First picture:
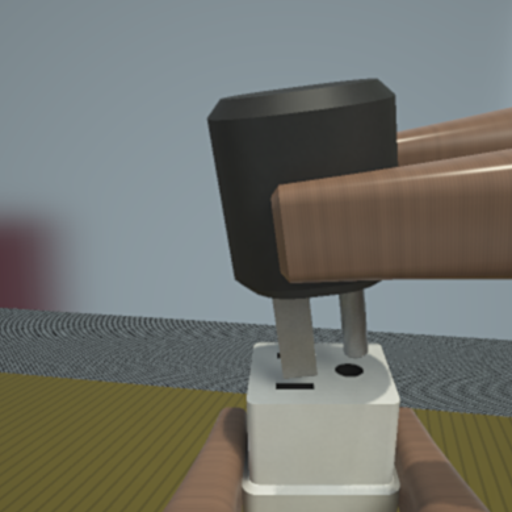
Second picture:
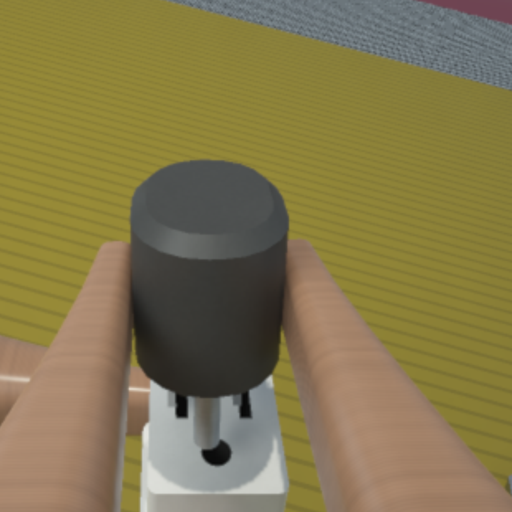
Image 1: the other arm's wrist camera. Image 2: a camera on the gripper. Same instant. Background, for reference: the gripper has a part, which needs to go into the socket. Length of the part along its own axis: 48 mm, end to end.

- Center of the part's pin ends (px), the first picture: [326, 356]
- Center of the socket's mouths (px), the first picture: [320, 370]
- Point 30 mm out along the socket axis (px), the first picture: [323, 222]
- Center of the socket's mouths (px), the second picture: [214, 424]
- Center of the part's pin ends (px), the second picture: [204, 415]
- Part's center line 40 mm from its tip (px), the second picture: [207, 237]
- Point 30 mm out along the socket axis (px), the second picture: [224, 313]
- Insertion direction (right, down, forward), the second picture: [-0.04, 0.86, 0.51]
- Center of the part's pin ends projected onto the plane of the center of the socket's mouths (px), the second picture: [203, 429]
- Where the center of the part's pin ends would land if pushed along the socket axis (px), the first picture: [325, 375]

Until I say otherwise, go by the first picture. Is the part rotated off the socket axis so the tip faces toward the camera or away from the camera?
Away

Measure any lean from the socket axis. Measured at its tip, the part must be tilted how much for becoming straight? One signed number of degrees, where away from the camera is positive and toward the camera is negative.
-2.2°

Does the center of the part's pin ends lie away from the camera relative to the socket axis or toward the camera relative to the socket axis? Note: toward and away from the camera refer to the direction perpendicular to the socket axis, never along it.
Toward

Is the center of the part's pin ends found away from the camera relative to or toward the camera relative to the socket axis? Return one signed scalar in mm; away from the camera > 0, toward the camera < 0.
-2.1

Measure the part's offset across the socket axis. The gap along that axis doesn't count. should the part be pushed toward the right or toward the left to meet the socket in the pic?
toward the left

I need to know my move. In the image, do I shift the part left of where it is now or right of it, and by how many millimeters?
Left of it, 1.1 mm

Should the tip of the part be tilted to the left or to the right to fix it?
The tip should be tilted to the left.

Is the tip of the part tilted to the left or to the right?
The tip is tilted to the right.
